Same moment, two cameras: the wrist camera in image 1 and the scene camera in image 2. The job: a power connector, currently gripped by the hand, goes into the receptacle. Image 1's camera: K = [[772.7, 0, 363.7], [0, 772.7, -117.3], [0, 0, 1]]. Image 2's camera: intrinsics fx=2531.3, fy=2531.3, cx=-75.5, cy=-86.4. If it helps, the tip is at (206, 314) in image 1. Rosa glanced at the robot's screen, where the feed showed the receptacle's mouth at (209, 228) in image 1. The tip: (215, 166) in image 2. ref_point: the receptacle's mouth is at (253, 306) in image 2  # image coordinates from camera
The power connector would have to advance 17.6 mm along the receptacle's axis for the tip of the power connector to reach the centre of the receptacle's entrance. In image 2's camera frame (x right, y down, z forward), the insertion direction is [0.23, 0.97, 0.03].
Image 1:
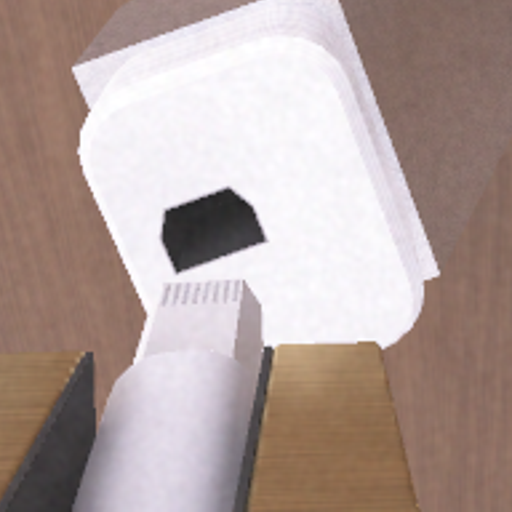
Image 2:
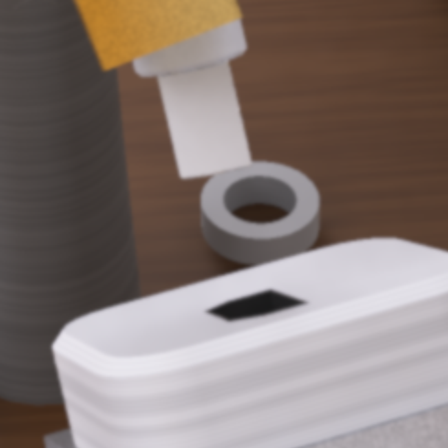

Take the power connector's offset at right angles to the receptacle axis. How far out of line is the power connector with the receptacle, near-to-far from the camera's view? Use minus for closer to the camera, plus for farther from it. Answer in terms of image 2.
+2.1 mm

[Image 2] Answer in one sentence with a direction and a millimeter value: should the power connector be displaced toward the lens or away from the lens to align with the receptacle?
It should be displaced 2.1 mm toward the lens.

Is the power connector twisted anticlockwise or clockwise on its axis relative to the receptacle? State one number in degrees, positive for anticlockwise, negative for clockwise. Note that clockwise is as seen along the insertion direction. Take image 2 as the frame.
-18
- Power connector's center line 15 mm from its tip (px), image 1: (184, 425)
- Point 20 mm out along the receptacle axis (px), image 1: (185, 335)
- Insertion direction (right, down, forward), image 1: [-0.06, -0.16, 0.99]
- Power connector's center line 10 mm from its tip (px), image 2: (197, 88)
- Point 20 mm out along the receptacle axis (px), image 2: (216, 149)
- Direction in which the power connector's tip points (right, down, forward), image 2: [0.23, 0.97, 0.03]
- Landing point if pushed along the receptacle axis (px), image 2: (247, 304)
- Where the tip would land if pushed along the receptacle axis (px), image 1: (224, 223)
